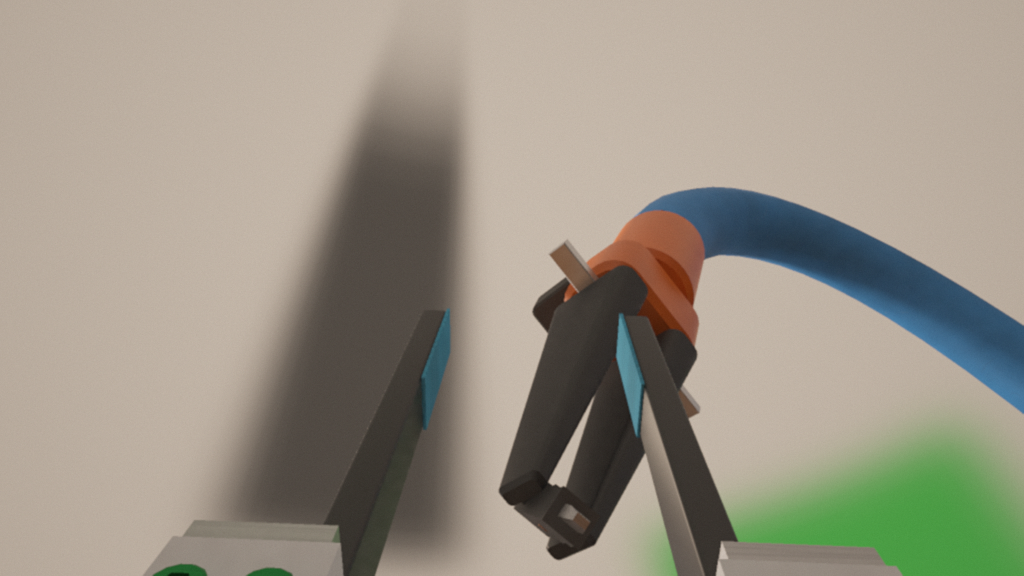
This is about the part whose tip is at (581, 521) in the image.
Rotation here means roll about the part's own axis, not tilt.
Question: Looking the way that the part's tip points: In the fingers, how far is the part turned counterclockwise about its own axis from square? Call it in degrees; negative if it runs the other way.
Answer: -10
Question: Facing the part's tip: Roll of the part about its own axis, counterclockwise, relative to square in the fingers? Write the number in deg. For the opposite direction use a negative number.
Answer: +10
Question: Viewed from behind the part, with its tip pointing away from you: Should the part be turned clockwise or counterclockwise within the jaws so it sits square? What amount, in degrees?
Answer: Counterclockwise, 10°
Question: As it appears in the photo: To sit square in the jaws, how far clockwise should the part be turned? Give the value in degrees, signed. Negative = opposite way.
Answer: +10
